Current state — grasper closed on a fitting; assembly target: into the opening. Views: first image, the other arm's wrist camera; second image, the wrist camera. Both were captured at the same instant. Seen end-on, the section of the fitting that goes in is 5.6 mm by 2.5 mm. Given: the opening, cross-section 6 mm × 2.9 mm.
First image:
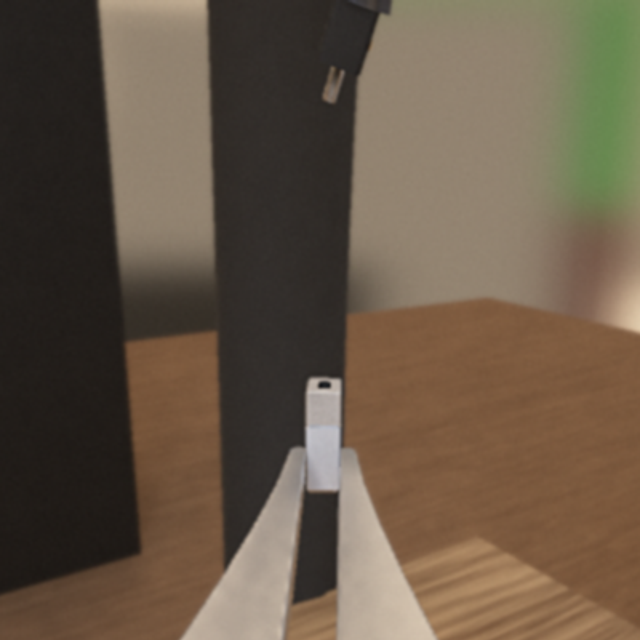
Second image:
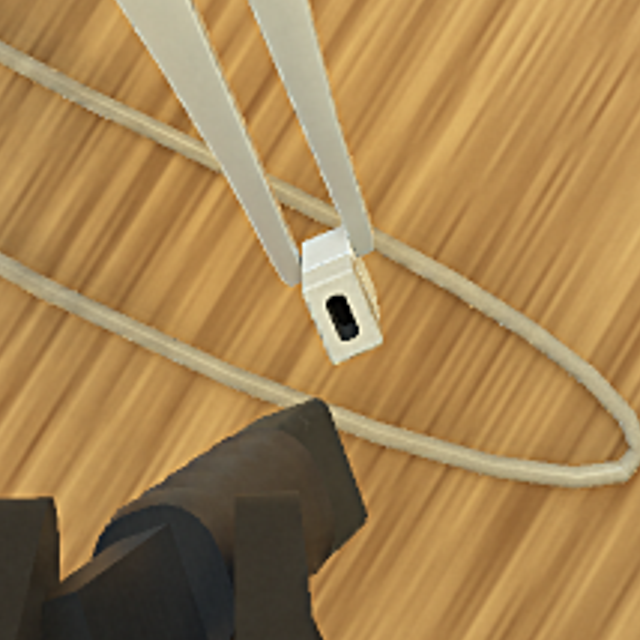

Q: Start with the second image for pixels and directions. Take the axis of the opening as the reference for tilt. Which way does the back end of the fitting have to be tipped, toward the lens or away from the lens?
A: Away from the lens
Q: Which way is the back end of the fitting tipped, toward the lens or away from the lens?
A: Toward the lens
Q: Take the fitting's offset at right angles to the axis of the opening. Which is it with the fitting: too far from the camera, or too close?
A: Too close to the camera, 5.2 mm.
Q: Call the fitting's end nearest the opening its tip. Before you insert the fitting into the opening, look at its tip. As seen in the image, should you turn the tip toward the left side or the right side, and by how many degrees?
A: The left side, 20 degrees
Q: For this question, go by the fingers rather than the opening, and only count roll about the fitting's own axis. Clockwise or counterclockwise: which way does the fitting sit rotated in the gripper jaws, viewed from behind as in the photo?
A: Counterclockwise
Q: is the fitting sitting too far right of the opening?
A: no
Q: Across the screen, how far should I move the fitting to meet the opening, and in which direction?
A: 2.3 mm to the right
